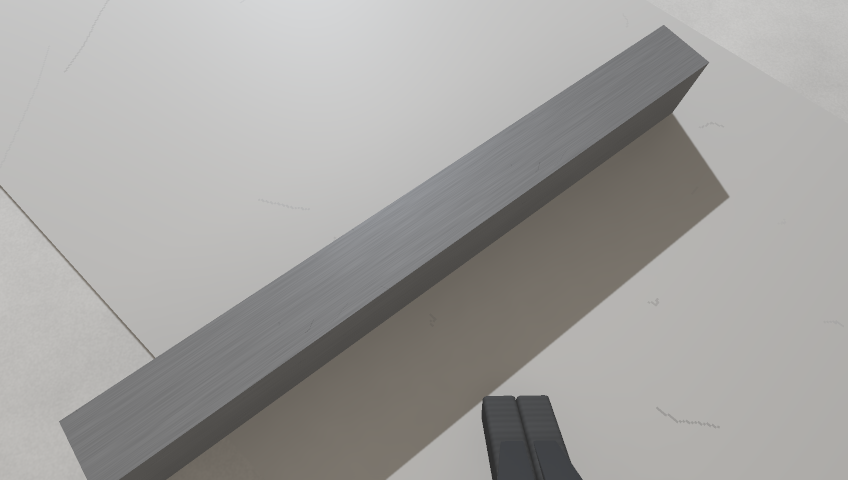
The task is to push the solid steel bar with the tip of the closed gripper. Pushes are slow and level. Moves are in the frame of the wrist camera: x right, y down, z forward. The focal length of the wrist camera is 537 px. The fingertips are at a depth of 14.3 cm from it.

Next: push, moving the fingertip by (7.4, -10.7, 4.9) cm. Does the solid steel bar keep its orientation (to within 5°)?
Yes

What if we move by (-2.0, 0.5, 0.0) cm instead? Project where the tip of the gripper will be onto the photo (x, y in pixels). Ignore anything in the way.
(438, 425)

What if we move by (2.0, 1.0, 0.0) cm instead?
(589, 443)
